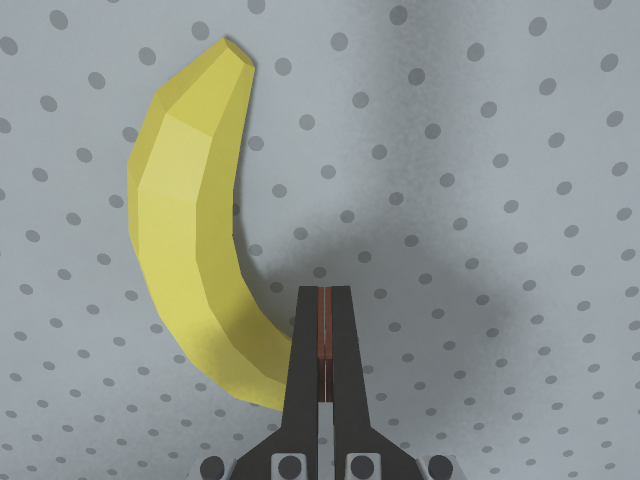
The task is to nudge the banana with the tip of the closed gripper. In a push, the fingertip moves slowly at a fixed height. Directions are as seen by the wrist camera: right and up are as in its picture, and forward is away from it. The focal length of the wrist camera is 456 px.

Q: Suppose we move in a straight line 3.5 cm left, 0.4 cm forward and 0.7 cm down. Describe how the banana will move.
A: It slides, and turns clockwise by about 25° (seen from above).

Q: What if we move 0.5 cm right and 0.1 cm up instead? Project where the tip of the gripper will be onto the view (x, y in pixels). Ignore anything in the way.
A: [340, 303]

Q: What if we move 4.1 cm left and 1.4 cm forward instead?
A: [204, 302]

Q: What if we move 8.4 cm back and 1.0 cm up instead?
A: [331, 325]

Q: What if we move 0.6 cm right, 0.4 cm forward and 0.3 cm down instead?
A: [343, 315]

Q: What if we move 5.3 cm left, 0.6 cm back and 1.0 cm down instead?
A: [146, 345]
